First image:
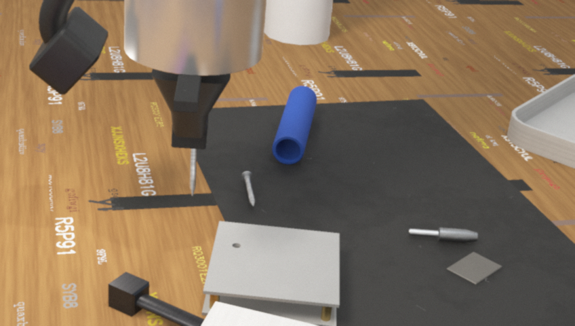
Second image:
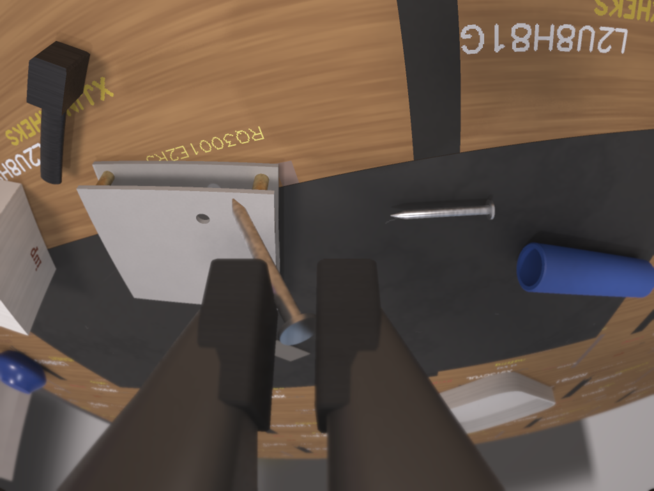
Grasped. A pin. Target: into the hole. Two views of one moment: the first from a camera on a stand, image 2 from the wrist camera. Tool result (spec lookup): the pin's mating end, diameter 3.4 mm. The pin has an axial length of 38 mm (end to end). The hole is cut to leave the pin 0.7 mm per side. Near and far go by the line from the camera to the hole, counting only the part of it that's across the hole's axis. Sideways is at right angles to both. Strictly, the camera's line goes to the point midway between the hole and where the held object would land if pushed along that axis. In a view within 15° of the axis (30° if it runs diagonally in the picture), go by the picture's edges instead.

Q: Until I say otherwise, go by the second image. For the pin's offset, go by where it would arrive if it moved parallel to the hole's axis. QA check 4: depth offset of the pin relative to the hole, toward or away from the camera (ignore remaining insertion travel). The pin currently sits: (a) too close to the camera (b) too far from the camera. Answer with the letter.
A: a

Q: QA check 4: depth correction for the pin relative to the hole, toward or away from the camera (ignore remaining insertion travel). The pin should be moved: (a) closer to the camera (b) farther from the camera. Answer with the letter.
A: b

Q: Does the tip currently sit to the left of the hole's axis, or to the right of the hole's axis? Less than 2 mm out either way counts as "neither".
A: Right

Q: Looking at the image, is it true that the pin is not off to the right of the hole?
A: No

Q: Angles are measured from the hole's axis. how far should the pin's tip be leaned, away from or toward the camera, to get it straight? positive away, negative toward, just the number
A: -14°

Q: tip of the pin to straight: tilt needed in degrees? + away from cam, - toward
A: -14°

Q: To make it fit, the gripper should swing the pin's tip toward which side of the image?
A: Right
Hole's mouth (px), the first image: (236,245)
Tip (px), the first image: (192,195)
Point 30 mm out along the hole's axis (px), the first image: (240,196)
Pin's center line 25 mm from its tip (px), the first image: (193,150)
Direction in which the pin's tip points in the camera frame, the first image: [-0.03, 1.00, 0.00]
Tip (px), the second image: (232,199)
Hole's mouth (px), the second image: (202,218)
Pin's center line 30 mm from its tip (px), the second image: (281,295)
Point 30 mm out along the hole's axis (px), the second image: (181,297)
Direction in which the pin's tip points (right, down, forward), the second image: [-0.46, -0.66, 0.59]
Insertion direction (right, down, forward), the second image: [0.00, -0.77, 0.64]
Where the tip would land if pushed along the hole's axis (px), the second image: (245,152)
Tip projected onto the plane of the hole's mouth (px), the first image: (190,225)
